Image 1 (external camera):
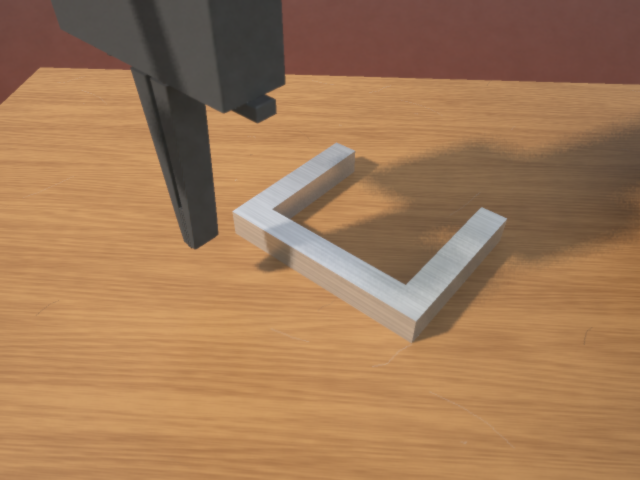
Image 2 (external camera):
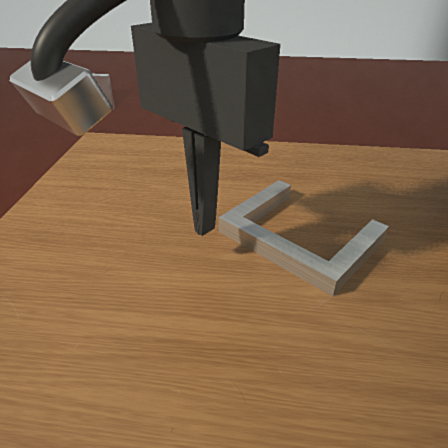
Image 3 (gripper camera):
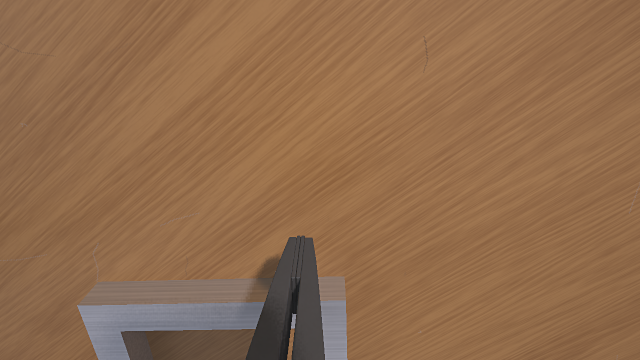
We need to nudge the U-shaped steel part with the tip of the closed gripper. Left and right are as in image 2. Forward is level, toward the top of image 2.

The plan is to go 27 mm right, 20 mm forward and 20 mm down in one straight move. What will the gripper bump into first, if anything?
The U-shaped steel part
